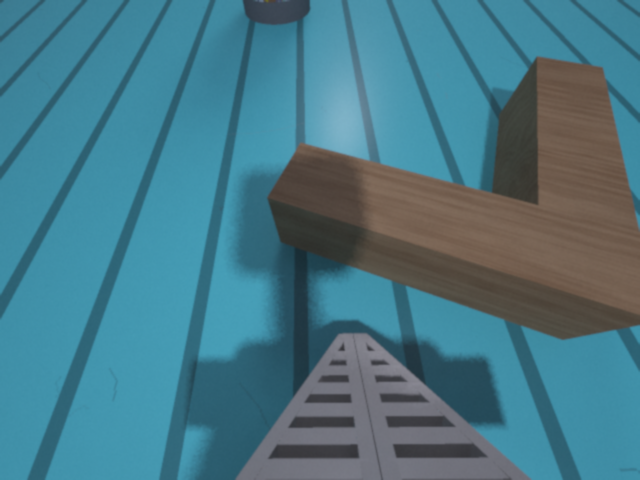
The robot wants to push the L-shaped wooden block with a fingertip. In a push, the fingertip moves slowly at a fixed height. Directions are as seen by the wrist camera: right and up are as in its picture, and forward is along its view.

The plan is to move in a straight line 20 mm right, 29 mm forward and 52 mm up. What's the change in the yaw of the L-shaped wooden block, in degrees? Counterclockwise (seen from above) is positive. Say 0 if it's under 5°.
-18
